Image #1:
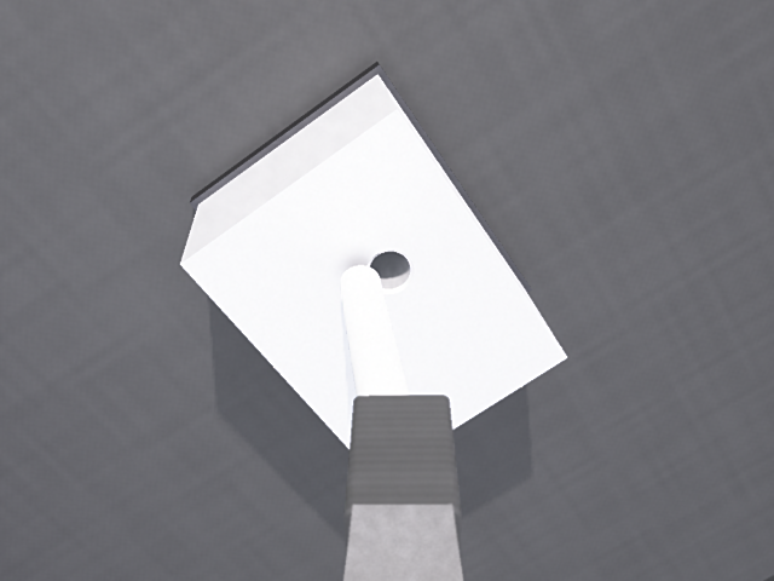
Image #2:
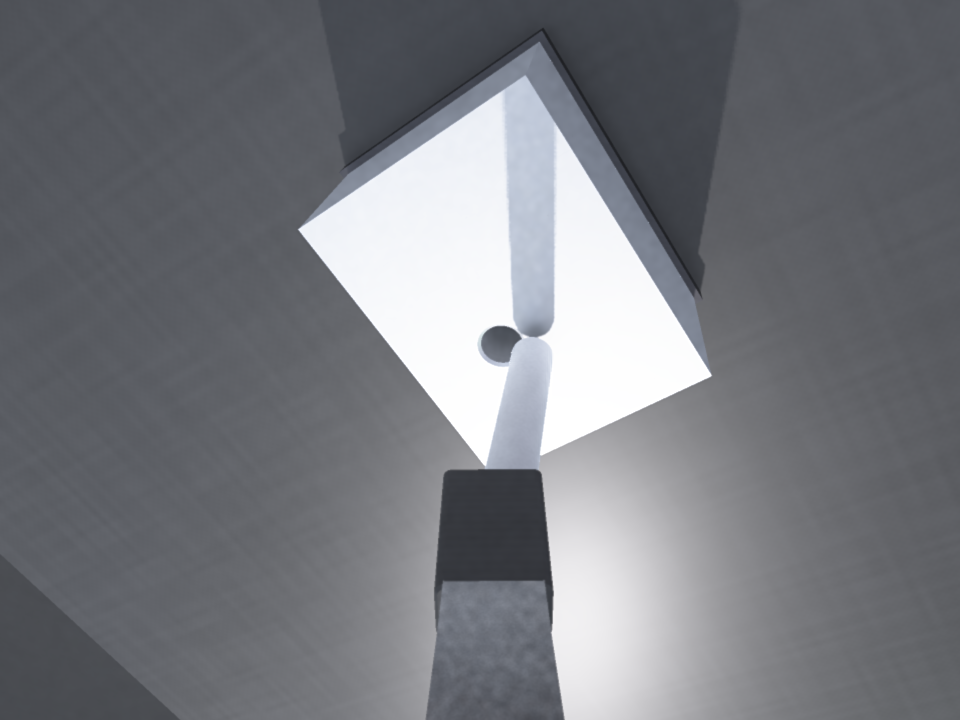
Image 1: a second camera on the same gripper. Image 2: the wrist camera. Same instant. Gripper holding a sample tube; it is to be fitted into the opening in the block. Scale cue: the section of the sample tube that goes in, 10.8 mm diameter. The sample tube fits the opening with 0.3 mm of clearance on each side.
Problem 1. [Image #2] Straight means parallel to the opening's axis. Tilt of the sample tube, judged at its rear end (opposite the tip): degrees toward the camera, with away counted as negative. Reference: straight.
2°

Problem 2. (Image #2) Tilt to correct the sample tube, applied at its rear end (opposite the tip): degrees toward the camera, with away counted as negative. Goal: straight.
-2°

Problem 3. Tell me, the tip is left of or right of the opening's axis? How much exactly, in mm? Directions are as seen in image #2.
right, 8.4 mm

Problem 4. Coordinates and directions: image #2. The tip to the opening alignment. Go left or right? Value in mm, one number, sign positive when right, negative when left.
-8.4

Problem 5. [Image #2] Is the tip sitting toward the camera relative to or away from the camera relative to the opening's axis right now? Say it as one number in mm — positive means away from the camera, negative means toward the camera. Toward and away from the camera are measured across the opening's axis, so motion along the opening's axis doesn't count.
-1.8

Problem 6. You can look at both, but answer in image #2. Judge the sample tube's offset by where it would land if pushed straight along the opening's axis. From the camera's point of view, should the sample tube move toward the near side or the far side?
Toward the far side.

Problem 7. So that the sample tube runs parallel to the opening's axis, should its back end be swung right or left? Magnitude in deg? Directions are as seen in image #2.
right, 1°

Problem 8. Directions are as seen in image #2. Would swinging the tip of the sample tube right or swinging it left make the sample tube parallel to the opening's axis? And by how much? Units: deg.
left, 1°

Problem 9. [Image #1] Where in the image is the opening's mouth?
(390, 271)

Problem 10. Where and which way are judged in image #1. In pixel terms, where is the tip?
(359, 282)

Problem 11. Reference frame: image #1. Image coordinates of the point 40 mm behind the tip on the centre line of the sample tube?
(376, 365)

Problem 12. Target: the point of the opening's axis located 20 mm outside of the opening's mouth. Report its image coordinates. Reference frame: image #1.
(399, 304)

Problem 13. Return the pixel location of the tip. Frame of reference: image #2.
(532, 354)

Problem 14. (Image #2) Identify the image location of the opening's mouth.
(501, 345)

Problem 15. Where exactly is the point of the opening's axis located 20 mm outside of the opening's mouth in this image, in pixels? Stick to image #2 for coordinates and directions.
(492, 385)

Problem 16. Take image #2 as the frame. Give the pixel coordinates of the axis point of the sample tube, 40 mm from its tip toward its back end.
(517, 438)

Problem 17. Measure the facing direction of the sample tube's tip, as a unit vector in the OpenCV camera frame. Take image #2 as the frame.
[0.14, -0.46, 0.87]

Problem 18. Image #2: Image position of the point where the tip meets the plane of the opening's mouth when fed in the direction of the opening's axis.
(534, 345)

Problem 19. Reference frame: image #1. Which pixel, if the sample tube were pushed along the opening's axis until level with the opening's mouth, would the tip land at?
(358, 275)

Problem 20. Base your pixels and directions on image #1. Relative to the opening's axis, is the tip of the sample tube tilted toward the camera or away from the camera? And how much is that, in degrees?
toward, 2°

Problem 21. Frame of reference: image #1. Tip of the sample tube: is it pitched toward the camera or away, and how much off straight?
Toward, 2°
